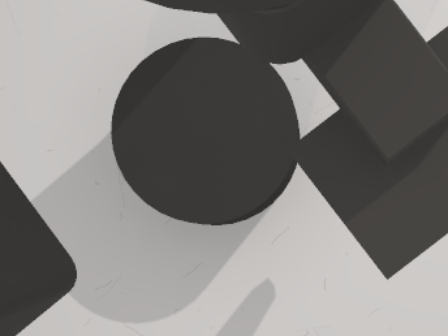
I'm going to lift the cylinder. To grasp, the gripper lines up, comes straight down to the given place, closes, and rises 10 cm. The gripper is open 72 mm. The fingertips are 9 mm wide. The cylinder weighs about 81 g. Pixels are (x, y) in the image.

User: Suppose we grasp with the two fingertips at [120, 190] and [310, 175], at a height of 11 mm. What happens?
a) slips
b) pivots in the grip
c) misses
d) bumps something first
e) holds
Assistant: e
